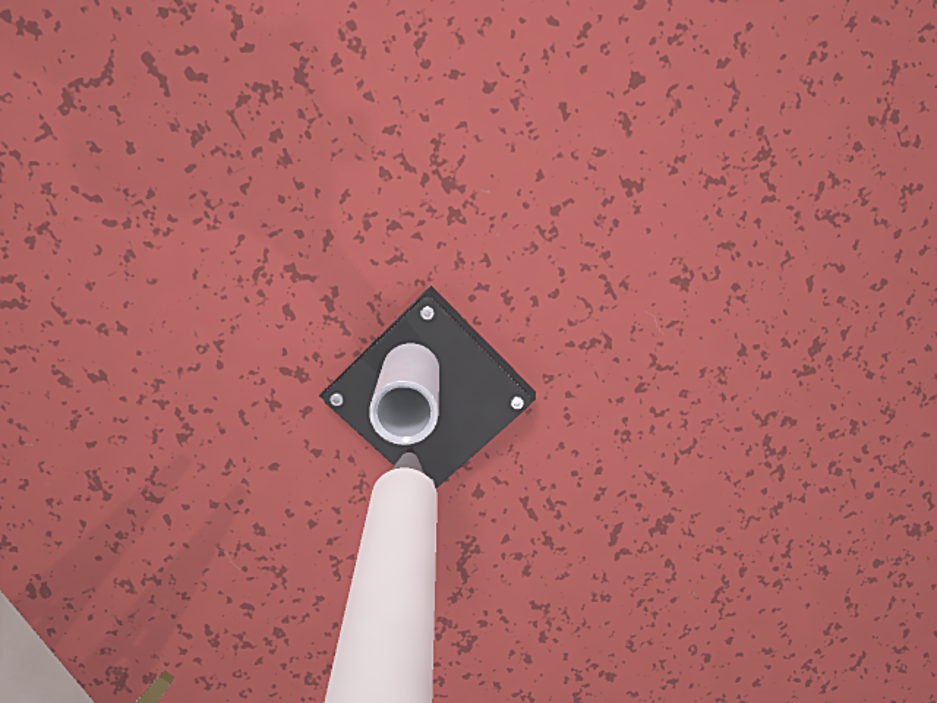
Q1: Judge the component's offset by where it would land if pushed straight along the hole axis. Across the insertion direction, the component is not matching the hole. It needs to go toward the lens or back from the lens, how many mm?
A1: Toward the lens, 5 mm.
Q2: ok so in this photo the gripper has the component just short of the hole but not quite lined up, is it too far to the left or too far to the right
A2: too far to the right
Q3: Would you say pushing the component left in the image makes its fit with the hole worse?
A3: No
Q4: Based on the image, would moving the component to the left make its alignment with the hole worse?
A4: No
